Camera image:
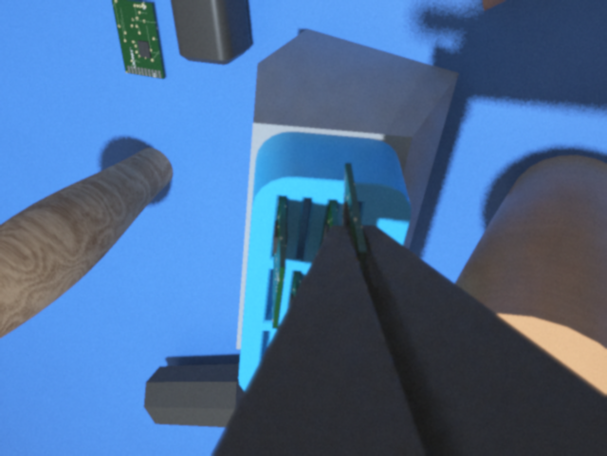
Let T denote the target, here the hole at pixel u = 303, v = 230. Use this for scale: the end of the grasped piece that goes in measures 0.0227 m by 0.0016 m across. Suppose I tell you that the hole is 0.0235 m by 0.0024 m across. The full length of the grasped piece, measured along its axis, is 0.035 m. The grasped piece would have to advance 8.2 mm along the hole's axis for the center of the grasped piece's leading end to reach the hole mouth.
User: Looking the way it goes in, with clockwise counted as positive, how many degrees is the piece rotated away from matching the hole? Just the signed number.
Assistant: -6
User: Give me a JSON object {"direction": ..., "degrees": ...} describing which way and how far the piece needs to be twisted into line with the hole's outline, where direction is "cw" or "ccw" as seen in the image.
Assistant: {"direction": "cw", "degrees": 6}
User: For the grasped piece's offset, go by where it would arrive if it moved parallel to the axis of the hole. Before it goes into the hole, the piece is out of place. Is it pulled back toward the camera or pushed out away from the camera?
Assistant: Pulled back
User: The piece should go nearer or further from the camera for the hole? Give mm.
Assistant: Further, 17 mm.
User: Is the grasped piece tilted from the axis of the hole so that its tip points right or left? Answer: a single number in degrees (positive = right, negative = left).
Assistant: -1
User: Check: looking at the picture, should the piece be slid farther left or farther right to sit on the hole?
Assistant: Farther left
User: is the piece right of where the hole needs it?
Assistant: yes
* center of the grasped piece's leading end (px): [346, 197]
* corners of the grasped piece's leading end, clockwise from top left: [344, 162], [351, 162], [347, 230], [341, 230]
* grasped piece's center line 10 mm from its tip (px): [349, 220]
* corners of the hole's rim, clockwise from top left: [304, 198], [312, 199], [303, 260], [295, 260]
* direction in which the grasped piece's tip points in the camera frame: [-0.04, -0.63, 0.78]
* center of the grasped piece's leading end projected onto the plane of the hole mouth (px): [343, 180]
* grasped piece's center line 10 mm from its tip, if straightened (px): [349, 220]
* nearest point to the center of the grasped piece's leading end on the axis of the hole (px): [304, 248]
